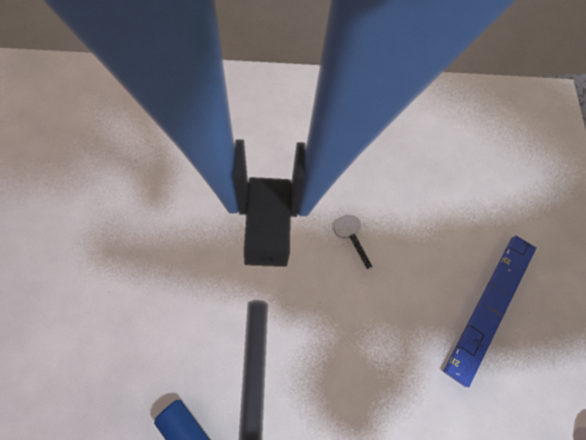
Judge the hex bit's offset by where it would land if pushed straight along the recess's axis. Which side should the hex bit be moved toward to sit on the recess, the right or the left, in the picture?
right
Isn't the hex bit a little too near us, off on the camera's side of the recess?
Yes
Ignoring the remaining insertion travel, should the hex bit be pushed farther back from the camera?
Yes.
